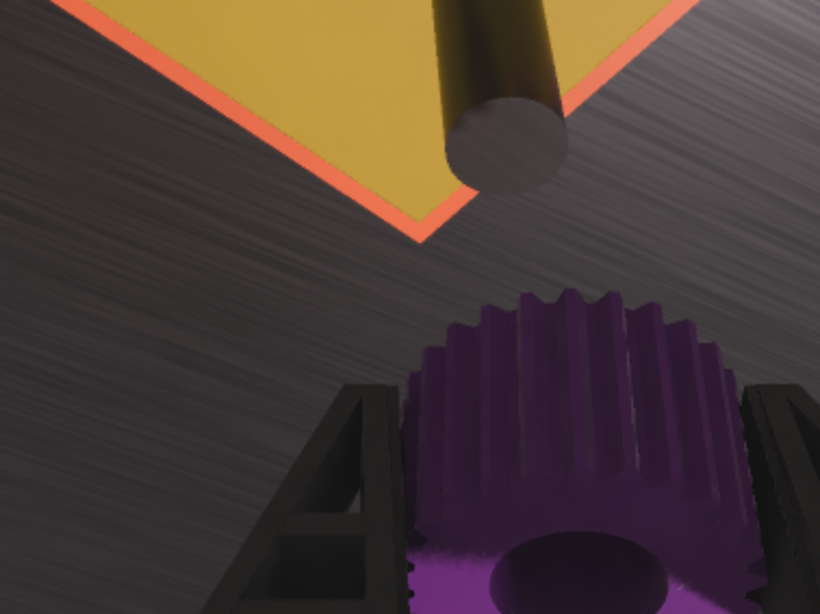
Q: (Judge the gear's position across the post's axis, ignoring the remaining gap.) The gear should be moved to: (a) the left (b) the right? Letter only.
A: a

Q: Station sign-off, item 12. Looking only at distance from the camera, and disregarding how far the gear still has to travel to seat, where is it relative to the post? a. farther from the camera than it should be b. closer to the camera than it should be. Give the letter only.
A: b

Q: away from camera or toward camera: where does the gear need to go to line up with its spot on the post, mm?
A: away from camera, 3.2 mm

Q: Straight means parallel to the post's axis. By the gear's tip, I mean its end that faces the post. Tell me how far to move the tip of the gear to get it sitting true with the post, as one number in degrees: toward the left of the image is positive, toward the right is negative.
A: 4°
